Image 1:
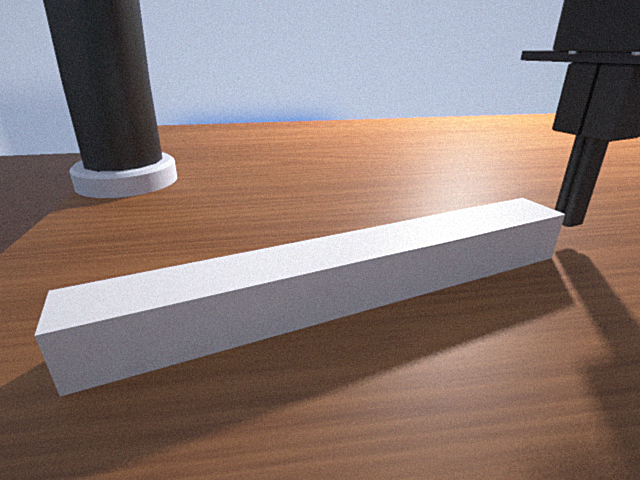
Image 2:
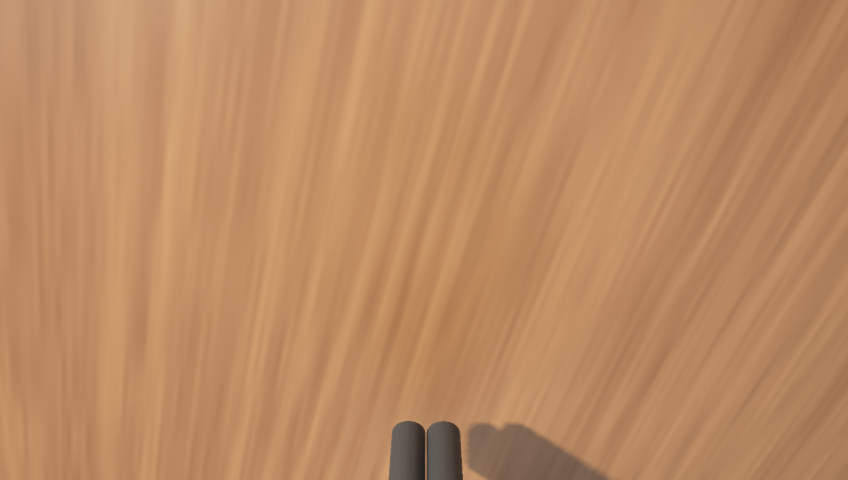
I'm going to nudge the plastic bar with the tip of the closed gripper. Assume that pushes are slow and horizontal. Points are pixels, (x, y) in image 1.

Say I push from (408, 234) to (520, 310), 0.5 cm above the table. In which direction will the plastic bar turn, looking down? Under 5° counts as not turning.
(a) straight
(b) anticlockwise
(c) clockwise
c
